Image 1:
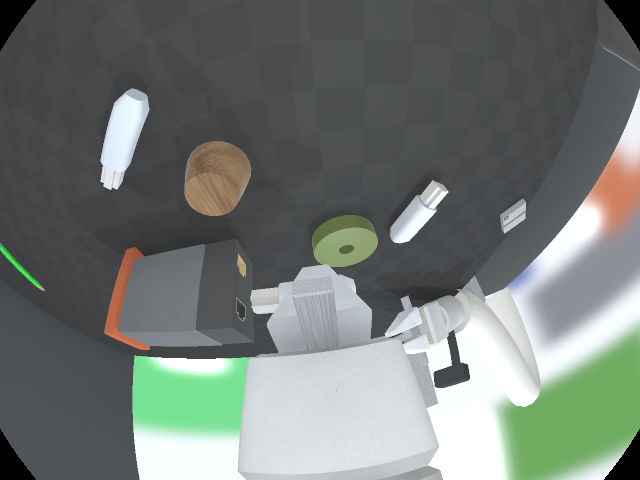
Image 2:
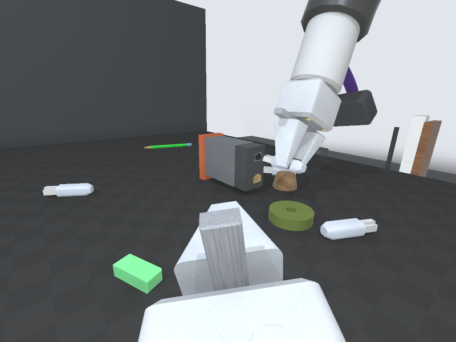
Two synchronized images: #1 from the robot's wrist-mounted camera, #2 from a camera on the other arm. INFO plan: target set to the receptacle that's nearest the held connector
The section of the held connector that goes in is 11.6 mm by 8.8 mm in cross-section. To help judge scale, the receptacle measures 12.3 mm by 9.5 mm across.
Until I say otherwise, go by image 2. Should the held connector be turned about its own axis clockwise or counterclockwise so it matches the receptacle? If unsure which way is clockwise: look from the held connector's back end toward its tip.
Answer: counterclockwise

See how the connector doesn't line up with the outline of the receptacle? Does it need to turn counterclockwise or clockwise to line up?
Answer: counterclockwise

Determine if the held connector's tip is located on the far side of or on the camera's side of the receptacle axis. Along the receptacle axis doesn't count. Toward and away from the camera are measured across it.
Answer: far side

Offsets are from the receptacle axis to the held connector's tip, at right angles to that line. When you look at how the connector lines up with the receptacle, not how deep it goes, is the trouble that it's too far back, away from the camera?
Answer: Yes

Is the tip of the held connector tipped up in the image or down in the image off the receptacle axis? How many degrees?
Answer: down, 1.4 deg
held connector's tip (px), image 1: (254, 302)
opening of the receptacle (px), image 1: (240, 308)
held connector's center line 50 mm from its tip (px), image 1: (348, 290)
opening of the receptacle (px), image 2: (258, 157)
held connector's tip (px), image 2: (266, 159)
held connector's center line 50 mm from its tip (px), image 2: (301, 167)
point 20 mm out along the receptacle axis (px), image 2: (270, 160)
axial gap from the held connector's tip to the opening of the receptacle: 9.2 mm
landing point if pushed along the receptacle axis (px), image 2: (260, 157)
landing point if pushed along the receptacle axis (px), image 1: (238, 304)

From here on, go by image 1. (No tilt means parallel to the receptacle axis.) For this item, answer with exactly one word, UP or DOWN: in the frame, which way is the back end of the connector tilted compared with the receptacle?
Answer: DOWN

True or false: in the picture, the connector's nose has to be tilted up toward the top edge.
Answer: False
